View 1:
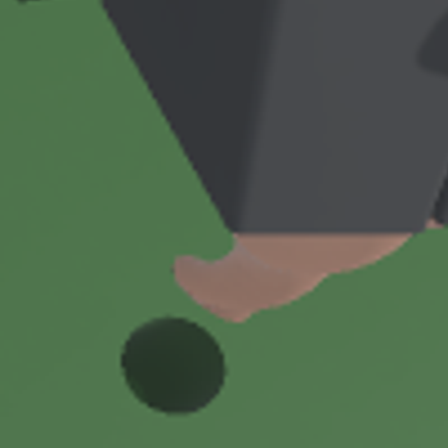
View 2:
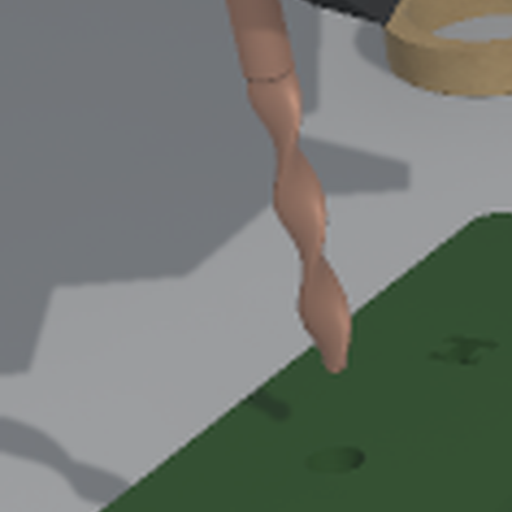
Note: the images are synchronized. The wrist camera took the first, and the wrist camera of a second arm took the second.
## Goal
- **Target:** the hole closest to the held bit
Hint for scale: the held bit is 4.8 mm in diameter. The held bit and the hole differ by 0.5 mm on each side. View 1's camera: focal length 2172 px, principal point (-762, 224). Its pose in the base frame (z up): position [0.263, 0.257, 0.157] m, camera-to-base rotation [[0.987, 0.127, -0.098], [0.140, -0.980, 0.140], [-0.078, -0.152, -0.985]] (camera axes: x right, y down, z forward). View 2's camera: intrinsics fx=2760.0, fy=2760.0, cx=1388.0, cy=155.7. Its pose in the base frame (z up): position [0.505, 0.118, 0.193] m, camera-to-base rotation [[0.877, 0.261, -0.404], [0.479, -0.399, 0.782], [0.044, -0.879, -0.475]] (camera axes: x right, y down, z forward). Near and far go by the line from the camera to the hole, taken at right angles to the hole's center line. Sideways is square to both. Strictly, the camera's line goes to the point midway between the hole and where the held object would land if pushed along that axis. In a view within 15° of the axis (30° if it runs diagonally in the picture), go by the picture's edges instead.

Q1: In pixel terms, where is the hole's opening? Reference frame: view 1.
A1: (173, 365)

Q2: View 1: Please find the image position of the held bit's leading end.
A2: (211, 288)

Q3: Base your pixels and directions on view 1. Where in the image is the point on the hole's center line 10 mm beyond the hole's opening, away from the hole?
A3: (232, 328)

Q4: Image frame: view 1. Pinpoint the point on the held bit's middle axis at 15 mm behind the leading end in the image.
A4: (293, 242)

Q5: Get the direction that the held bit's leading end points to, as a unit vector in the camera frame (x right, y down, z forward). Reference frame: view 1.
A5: [0.17, 0.18, 0.97]

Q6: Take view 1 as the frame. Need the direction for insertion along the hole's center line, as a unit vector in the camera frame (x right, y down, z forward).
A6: [0.10, 0.26, 0.96]

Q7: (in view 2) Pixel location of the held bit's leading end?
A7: (335, 361)

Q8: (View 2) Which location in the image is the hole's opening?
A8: (335, 460)

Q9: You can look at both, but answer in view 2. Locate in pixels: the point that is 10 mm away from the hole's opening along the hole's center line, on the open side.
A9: (327, 372)

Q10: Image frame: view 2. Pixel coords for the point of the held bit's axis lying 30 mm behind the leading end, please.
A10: (273, 91)

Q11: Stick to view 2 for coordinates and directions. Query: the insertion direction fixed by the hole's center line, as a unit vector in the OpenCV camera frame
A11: [-0.06, 0.92, 0.37]

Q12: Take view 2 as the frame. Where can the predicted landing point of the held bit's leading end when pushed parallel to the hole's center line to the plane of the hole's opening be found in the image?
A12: (343, 449)

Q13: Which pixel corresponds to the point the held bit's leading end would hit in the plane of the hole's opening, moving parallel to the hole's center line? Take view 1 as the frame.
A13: (154, 328)

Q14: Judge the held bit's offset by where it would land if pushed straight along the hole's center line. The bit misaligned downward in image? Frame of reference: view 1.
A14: No

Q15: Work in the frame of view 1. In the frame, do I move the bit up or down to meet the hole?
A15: down

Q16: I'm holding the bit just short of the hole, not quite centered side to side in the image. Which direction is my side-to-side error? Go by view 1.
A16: Leftward.

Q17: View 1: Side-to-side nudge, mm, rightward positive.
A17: 0.8 mm

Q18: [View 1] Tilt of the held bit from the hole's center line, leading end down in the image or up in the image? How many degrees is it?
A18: up, 4.8°

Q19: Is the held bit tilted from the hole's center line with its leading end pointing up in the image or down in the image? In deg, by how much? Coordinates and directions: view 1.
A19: up, 4.8°

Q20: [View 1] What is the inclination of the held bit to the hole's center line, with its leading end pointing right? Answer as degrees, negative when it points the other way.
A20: +4.5

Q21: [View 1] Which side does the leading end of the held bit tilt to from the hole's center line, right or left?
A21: right

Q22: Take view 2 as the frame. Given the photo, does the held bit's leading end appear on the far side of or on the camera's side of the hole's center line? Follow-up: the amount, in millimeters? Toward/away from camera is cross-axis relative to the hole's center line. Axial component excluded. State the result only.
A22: far side, 2.2 mm

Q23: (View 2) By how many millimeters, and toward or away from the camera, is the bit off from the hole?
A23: 2.2 mm away from the camera.
